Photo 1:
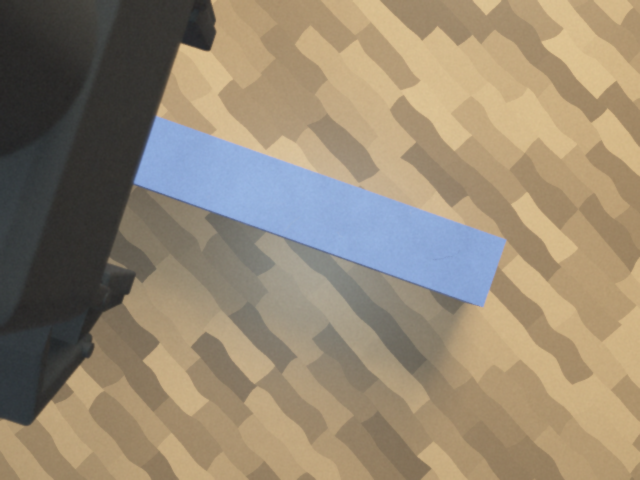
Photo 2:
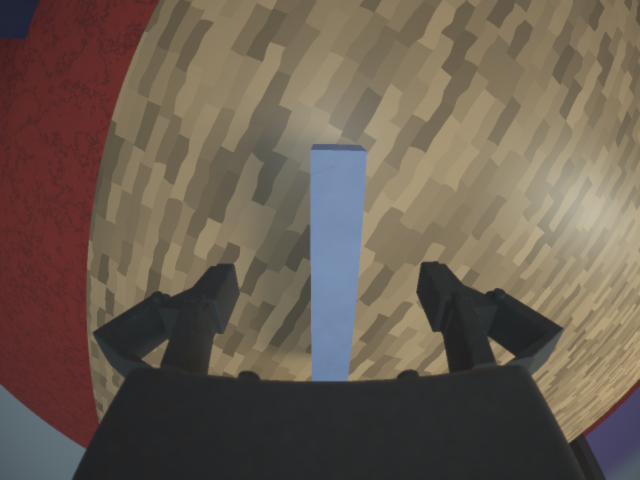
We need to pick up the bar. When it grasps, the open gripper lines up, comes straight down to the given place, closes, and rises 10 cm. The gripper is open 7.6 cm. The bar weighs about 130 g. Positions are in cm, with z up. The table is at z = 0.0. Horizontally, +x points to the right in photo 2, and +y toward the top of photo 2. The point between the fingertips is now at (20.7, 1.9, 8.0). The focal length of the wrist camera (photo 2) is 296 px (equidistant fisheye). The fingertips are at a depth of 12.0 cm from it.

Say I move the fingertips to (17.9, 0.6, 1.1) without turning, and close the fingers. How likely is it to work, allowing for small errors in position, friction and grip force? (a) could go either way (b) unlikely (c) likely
b

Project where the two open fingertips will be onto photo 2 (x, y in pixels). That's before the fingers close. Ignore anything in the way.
(226, 238) and (342, 237)

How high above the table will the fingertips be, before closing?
1.1 cm

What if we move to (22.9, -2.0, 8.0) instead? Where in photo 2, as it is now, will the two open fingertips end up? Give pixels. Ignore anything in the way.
(292, 347) and (443, 341)

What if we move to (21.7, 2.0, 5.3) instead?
(269, 248) and (421, 246)
